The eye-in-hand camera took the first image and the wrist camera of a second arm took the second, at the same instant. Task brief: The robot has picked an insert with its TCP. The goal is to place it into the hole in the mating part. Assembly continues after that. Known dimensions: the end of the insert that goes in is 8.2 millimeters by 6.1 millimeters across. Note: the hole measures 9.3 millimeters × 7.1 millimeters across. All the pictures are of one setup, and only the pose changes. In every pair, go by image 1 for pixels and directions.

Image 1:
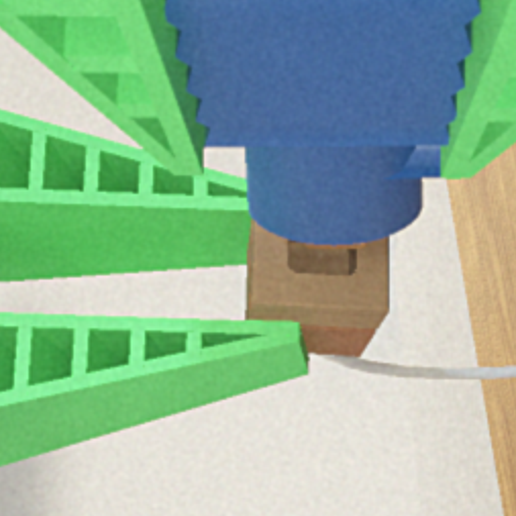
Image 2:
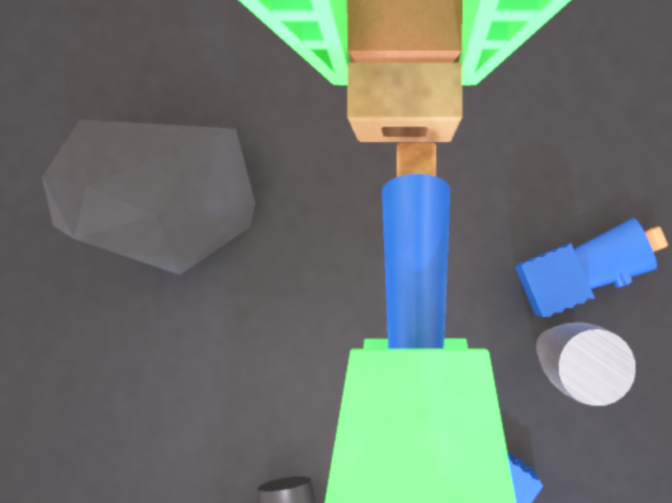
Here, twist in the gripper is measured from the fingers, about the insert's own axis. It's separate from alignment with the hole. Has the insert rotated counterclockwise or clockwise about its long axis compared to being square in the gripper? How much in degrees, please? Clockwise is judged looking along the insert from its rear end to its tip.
0 degrees
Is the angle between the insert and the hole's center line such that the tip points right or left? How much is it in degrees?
right, 9 degrees
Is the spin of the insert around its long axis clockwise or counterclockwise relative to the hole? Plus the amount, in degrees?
0 degrees

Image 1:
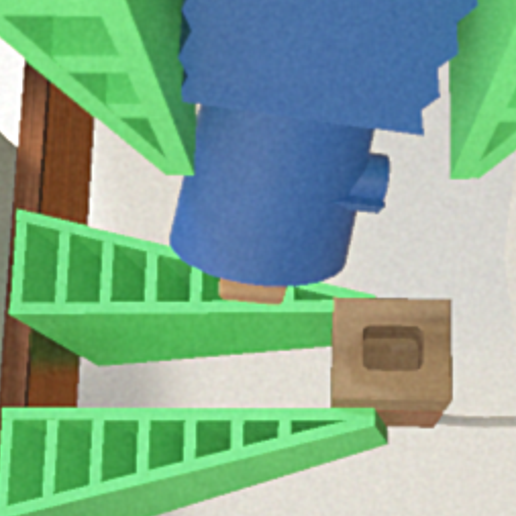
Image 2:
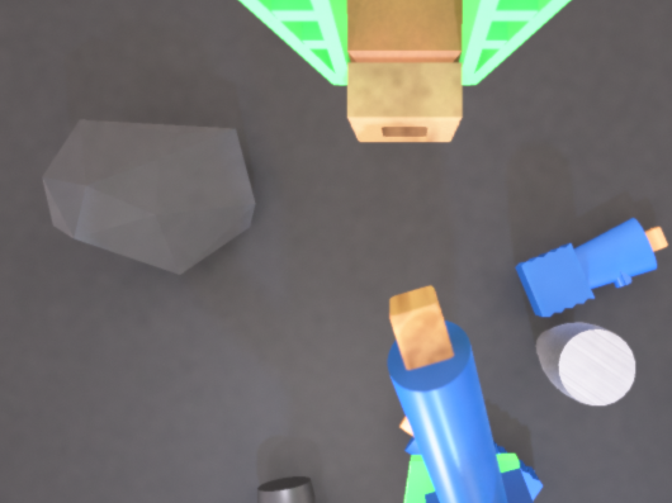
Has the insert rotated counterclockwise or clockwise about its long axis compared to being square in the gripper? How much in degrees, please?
counterclockwise, 2 degrees
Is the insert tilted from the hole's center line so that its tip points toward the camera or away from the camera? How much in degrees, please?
toward, 17 degrees
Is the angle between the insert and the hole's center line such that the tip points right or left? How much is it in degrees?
left, 11 degrees
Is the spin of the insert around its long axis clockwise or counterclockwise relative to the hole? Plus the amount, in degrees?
0 degrees
